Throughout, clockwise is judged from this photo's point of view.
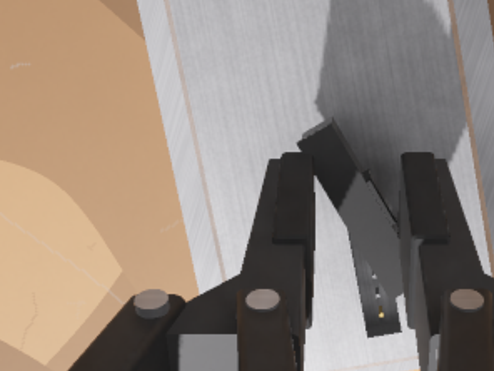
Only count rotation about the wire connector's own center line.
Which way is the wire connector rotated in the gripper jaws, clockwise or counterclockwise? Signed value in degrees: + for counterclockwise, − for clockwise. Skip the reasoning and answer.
30

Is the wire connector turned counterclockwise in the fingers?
Yes
